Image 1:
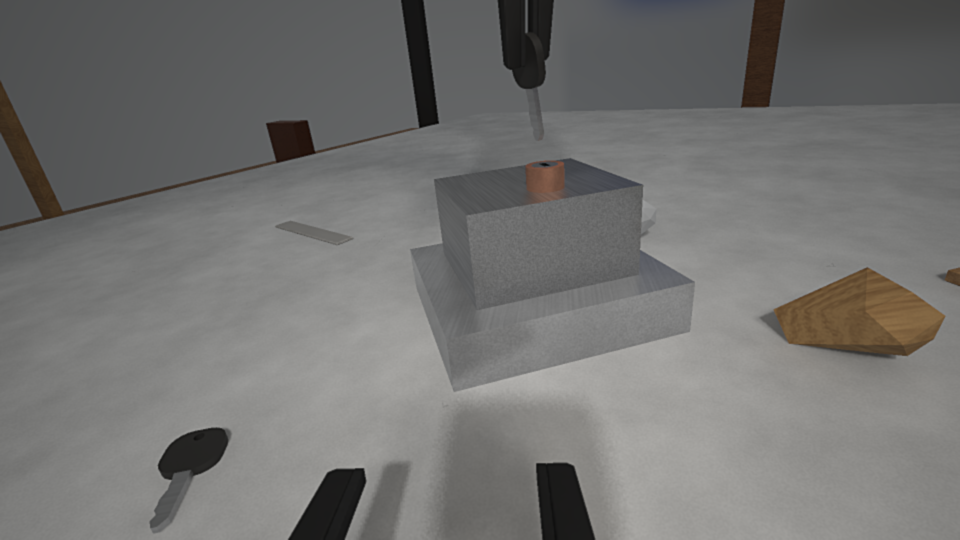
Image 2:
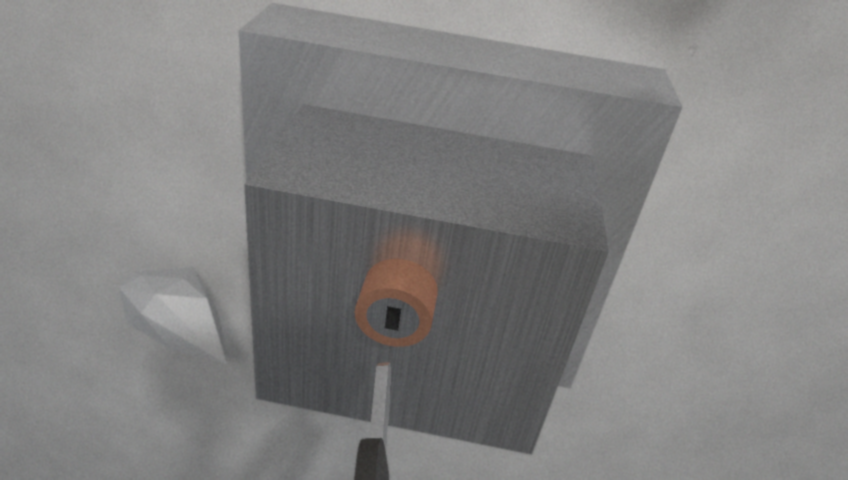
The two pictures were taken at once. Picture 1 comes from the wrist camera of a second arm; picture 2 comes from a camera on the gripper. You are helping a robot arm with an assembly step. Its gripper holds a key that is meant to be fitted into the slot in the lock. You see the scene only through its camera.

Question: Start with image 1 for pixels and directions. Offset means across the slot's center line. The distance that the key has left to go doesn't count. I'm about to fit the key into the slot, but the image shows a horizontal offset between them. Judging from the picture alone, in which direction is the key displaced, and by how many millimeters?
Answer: Left, 2.0 mm.

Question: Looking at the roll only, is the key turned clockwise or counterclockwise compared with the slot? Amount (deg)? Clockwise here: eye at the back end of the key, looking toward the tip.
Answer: 11° counterclockwise

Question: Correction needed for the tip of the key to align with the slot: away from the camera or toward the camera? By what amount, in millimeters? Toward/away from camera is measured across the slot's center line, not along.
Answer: 3.6 mm toward

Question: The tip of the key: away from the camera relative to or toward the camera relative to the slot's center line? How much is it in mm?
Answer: 3.6 mm away

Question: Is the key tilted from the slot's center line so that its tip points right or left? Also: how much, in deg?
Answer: 6° right

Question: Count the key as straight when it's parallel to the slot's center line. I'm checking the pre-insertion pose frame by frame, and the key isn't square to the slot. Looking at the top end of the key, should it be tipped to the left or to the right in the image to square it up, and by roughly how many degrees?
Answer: To the right, about 6°

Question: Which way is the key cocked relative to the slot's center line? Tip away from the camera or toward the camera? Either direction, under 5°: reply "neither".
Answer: neither
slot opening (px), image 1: [544, 164]
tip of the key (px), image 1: [539, 140]
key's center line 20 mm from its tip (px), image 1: [532, 95]
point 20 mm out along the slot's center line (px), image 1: [542, 119]
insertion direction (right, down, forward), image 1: [0.09, 0.91, 0.41]
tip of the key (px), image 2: [384, 365]
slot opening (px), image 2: [392, 318]
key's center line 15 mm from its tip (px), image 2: [380, 421]
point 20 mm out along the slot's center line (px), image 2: [375, 385]
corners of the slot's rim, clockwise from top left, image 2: [387, 305], [401, 308], [398, 330], [384, 328]
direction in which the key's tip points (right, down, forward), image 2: [0.02, -0.58, 0.82]
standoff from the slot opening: 10.7 mm
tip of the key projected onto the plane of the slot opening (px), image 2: [393, 331]
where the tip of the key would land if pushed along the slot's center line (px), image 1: [540, 163]

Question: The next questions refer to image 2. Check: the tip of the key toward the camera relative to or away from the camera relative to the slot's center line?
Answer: away

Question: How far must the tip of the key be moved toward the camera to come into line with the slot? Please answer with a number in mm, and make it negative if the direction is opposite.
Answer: 4.0
